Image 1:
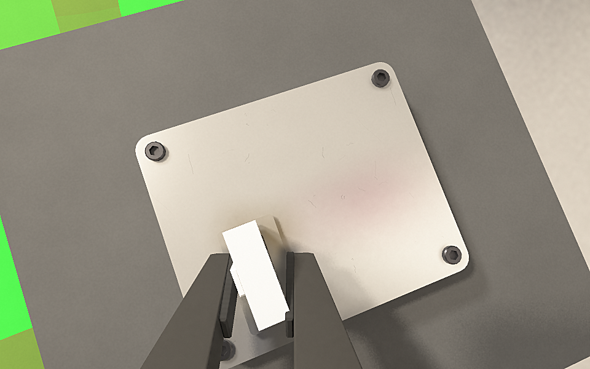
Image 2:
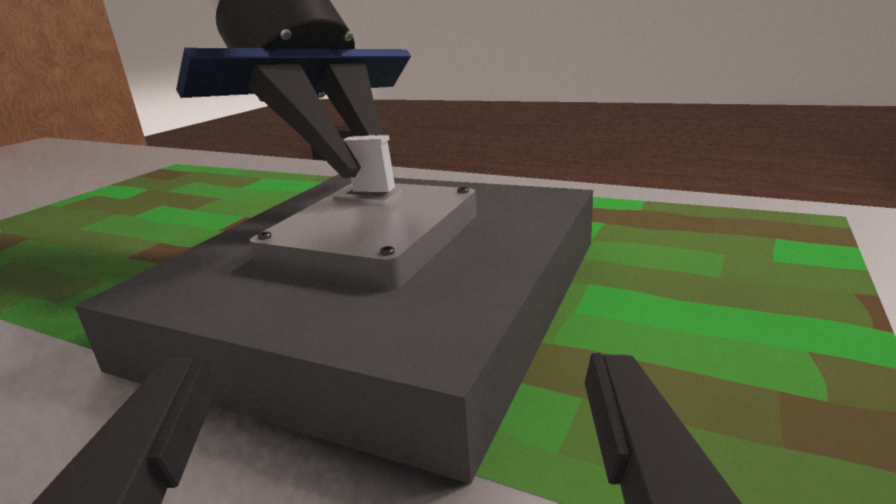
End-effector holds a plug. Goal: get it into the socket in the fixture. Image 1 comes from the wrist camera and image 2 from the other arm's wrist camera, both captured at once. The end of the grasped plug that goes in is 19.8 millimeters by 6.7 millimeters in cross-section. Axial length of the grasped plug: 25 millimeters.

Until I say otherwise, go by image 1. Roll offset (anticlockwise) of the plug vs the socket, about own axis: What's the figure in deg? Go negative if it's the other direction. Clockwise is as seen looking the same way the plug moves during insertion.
1
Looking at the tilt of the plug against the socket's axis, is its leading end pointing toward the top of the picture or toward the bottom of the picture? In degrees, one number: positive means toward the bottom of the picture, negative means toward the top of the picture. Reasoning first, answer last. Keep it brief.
Leading end at (256, 258)
20 mm back along its center line: (256, 271)
If it were straight, that would be at (255, 266)
The difference has a component of 5.1 px toward the bottom of the picture
At about 4.66 px/mm, that's 5.1 / 4.66 = 1.1 mm
Its tail end leans asin(1.1 / 20) = 3° that way, so its leading end points toward the top of the picture
Answer: -3
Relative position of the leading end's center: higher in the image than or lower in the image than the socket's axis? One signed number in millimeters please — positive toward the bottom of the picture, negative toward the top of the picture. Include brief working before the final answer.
Leading end at (256, 258), socket at (261, 273)
Gap along the axis ≈ 1.7 mm
Pushed straight in, it lands at (256, 258)
Its miss has a component of 14.8 px toward the top of the picture
Scale that way ≈ 3.66 px/mm
Offset = 14.8 / 3.66 = 4.0 mm
Answer: -4.0
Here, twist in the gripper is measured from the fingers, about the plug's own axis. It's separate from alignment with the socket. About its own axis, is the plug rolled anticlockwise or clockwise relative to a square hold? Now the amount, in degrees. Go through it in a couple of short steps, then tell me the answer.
Across its leading end, its midline runs from (245, 263) to (268, 254)
Square in the fingers, that would run from (244, 259) to (268, 258)
So it's rolled about 20° anticlockwise
Answer: anticlockwise, 20°
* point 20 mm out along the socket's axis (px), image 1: (262, 283)
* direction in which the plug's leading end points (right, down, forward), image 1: [-0.11, 0.07, 0.99]
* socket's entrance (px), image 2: (366, 192)
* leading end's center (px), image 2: (374, 189)
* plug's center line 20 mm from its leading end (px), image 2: (366, 148)
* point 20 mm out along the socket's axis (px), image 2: (361, 151)
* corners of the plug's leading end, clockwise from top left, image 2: (352, 191), (360, 187), (395, 187), (388, 192)
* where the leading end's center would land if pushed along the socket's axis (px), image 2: (374, 193)
